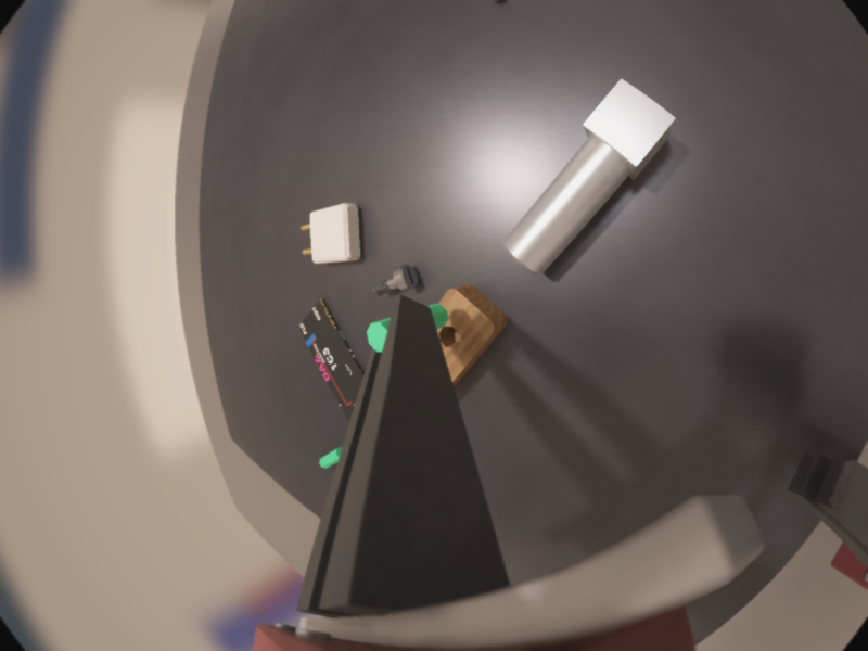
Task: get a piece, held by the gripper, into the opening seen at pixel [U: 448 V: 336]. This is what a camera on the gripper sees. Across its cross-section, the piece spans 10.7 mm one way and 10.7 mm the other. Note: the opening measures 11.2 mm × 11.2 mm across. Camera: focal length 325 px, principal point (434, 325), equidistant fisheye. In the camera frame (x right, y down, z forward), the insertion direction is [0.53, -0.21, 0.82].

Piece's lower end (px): (438, 315)
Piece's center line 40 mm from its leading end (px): (379, 337)
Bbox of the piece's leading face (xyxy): [428, 304, 448, 327]
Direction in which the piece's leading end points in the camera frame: [0.55, -0.22, 0.81]
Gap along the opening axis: 13.7 mm
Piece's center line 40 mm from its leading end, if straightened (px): (380, 336)
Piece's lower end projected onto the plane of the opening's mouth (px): (452, 310)
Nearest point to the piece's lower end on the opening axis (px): (434, 343)
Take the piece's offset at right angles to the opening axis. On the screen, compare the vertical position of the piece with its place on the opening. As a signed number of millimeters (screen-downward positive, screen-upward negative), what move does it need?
+11.4 mm
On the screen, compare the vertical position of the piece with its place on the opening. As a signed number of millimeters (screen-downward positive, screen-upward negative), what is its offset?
-11.4 mm
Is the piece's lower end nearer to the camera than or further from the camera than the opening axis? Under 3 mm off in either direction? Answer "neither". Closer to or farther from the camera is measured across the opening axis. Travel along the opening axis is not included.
Nearer
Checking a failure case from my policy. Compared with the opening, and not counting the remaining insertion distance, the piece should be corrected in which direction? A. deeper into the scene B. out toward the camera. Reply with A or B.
A
